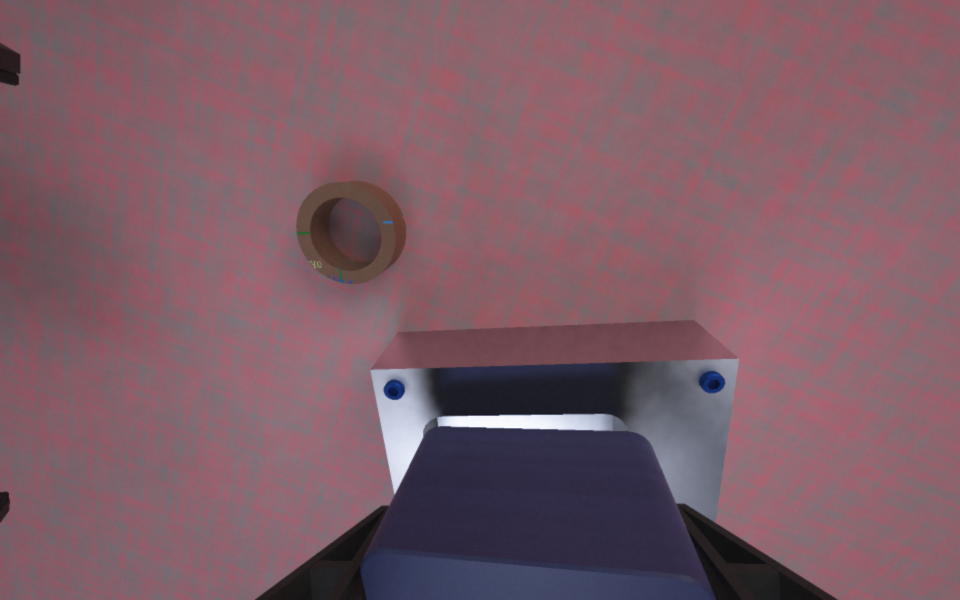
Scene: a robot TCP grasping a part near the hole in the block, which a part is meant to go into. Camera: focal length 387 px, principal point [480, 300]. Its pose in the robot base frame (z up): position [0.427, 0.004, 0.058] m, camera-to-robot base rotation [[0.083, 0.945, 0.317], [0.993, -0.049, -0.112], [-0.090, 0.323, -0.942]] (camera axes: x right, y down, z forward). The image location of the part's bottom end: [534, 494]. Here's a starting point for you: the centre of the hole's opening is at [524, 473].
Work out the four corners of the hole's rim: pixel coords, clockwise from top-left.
[419, 417], [629, 413], [623, 527], [436, 524]
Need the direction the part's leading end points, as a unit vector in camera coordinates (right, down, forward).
[0.16, -0.27, 0.95]
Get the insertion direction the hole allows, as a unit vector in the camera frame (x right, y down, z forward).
[0.09, -0.32, 0.94]
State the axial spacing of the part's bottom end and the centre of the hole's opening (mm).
12.1 mm
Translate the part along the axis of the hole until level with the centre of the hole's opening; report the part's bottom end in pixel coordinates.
[532, 457]
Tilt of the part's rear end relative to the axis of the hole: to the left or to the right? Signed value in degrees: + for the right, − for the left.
-3.8
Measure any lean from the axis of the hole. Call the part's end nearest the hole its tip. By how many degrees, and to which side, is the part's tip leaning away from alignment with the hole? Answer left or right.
3.8 degrees, right
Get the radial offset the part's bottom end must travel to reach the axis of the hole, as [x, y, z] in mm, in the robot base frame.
[5.5, -2.2, 0.0]
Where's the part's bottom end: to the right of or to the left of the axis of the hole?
right
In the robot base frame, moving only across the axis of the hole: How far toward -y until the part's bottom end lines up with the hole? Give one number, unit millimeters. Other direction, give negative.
2.2
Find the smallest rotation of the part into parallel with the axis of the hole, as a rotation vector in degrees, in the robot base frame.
[-4, 3, 0]
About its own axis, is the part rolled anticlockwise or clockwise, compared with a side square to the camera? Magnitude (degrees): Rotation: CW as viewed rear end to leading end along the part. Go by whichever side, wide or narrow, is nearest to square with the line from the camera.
anticlockwise, 3.9 deg
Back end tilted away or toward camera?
toward
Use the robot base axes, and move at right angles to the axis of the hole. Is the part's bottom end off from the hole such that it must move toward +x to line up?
yes
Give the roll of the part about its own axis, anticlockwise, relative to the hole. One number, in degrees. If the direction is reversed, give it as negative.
0.0
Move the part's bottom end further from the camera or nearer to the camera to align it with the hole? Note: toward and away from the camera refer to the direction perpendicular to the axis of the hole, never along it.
further
